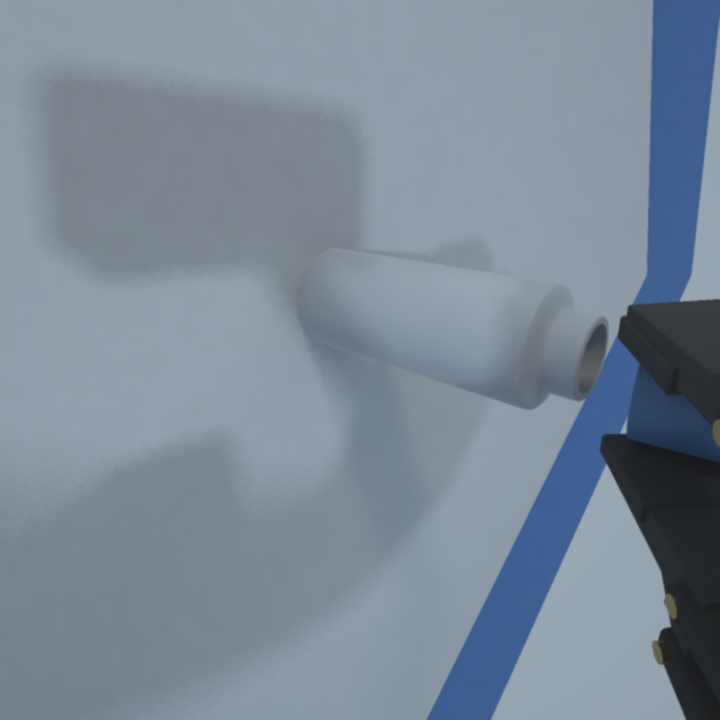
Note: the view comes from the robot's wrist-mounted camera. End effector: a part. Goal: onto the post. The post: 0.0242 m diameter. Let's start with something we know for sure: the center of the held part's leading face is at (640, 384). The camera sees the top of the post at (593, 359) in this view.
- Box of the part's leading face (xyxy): [625, 330, 654, 438]
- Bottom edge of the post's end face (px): (580, 400)
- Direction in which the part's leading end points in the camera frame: [-0.81, -0.20, 0.56]
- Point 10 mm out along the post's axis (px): (632, 369)
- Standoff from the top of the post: 12.7 mm

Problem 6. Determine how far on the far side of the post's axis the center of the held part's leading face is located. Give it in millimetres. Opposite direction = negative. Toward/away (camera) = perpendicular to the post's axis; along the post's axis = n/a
0.0

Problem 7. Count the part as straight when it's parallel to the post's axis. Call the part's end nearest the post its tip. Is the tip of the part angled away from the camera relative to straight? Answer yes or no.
no

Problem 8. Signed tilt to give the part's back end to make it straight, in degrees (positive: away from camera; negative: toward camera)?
-4.6°

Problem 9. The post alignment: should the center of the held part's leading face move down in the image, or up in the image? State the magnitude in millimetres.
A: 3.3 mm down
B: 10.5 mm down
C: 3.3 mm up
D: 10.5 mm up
C

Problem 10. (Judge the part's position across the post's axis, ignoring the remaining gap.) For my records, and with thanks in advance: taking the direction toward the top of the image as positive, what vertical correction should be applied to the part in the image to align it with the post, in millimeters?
+3.3 mm
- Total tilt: 5.6°
